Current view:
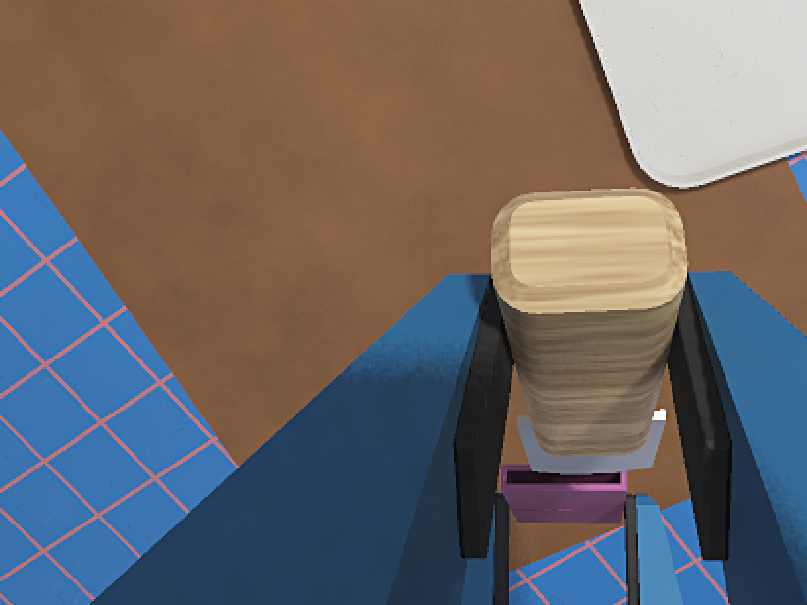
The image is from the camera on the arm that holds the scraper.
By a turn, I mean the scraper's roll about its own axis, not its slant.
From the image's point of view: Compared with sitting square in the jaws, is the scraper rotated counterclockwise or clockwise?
counterclockwise
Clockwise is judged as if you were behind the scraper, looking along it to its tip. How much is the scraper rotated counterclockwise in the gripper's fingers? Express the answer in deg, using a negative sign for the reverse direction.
2
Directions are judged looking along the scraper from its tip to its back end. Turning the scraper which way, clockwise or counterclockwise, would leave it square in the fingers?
counterclockwise
